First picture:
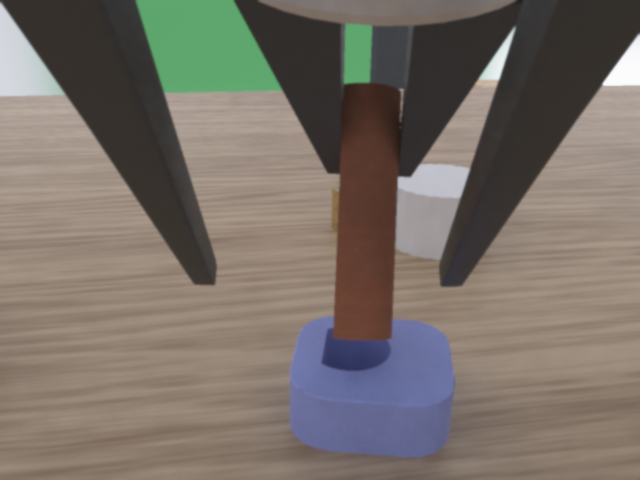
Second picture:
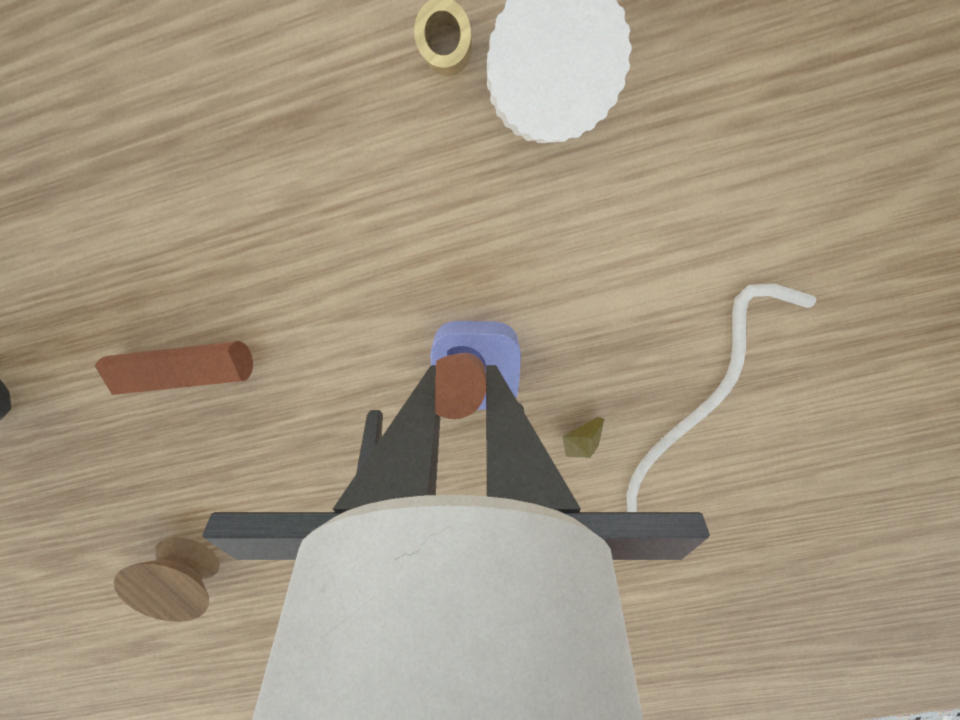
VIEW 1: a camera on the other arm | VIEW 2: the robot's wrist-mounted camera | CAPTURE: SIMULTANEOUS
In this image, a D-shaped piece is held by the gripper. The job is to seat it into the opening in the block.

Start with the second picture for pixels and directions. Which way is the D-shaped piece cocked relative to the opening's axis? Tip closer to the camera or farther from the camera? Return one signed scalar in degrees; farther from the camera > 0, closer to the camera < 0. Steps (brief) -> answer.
If it were straight, the D-shaped piece would be seen about 29° from end-on
It's seen about 5° from end-on
Its rear end leans 29 - 5 = 24° closer to the camera, so its tip points farther from the camera
Answer: +24
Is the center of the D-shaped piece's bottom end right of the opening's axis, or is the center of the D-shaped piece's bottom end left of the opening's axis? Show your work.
Tip at [464, 373], opening at [462, 367]
Gap along the axis ≈ 4.1 mm
Pushed straight in, it lands at [465, 369]
Its miss has a component of 3.0 px right
Scale that way ≈ 2.28 px/mm
Offset = 3.0 / 2.28 = 1.3 mm
Answer: Right
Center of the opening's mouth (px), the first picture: [349, 347]
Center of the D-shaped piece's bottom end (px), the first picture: [355, 336]
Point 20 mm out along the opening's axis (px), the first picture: [352, 276]
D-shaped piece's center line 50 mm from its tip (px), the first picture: [363, 137]
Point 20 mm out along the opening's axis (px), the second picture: [459, 391]
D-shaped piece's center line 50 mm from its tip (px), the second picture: [456, 383]
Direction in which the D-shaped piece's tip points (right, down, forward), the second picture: [0.01, -0.03, 1.00]
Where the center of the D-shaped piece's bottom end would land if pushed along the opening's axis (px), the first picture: [354, 349]
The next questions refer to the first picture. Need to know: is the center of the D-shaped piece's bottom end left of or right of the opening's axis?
Right
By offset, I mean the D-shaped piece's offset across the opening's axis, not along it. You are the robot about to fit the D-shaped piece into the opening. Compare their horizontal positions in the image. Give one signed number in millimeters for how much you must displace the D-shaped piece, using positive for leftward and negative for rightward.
+1.2 mm
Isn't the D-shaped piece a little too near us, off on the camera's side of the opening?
Yes
